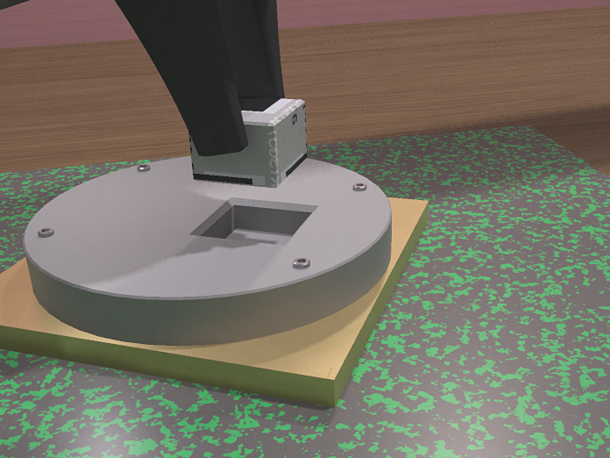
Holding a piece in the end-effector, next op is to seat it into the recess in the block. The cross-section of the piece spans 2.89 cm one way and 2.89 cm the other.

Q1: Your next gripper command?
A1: It's lined up and straight, so push it straight in.

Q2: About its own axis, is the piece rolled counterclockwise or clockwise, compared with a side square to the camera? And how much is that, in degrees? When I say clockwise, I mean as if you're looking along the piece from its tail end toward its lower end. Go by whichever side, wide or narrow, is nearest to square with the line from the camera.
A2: clockwise, 23.9°
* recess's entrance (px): (256, 219)
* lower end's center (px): (252, 170)
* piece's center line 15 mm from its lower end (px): (249, 126)
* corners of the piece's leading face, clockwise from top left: (196, 180), (231, 154), (304, 160), (275, 188)
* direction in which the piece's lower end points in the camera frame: [0.03, 0.90, 0.44]

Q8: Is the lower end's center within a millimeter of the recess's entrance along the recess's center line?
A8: no
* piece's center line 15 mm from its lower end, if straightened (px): (248, 126)
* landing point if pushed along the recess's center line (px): (255, 219)
